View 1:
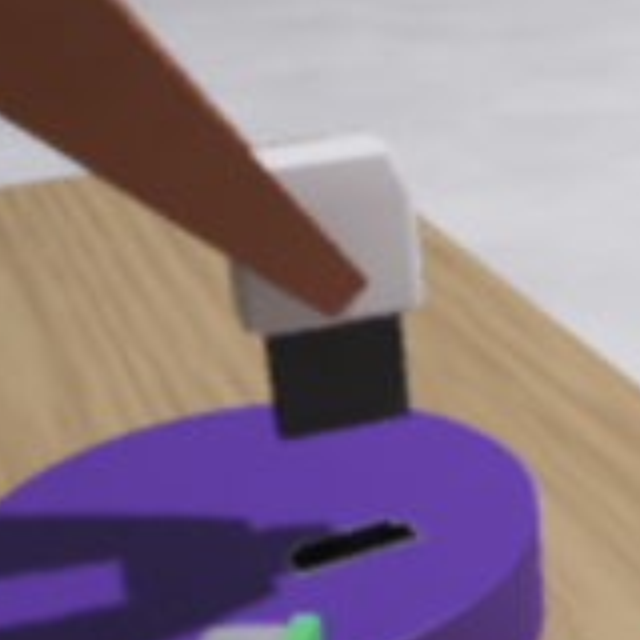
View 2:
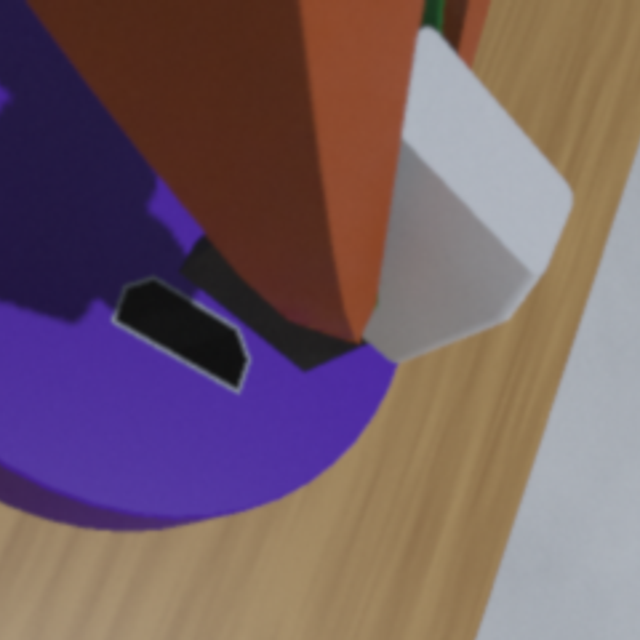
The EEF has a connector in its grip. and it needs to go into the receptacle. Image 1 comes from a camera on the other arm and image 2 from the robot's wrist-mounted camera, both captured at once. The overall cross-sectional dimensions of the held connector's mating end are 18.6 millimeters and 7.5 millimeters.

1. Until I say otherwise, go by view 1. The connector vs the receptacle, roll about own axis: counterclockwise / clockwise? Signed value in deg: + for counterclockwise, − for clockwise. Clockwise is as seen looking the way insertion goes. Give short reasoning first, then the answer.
Across its tip, its midline runs from (276, 432) to (404, 406)
Matched to the receptacle, that would run from (278, 436) to (401, 403)
So it's rolled about 8° clockwise
So: -8
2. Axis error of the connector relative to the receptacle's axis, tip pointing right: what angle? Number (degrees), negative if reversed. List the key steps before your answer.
Tip at (341, 419)
30 mm back along its center line: (318, 220)
If it were straight, that would be at (318, 220)
The difference has a component of 0.0 px right
At about 7.52 px/mm, that's 0.0 / 7.52 = 0.0 mm
Its back end leans asin(0.0 / 30) = 0° that way
So: 0
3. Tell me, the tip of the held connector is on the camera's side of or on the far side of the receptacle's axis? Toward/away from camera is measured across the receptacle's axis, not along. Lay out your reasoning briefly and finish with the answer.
View 1: tip at (341, 419), receptacle at (351, 543)
View 2: tip at (255, 300), receptacle at (187, 331)
Let g be the gap along the axis, d the offset away from view 1's camera, and s the offset to the right in view 1
s ≈ 0.6 mm
In view 1 it looks 17.7 mm out along the axis: 0.87 g + 0.49 d = 17.7
In view 2 it looks 8.7 mm out along the axis: 0.5 g + 0.84 d + 0.2 s = 8.7
Solving: g = 22.0 mm, d = -2.9 mm
So: camera's side
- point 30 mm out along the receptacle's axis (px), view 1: (330, 359)
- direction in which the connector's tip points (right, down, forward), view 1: [0.03, 0.93, 0.38]
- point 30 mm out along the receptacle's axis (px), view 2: (301, 257)
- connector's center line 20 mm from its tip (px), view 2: (352, 240)
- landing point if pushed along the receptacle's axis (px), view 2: (179, 347)
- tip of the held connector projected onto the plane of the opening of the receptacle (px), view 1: (356, 552)
